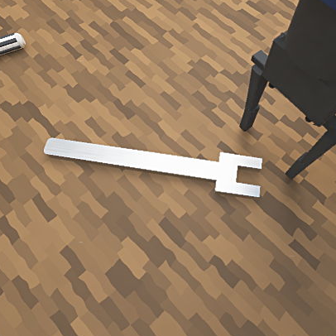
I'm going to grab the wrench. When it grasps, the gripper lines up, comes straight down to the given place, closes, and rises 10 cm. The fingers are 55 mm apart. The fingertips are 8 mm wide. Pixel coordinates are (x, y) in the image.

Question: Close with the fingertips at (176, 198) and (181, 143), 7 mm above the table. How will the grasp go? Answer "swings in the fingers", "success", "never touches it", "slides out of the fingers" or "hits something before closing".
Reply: success
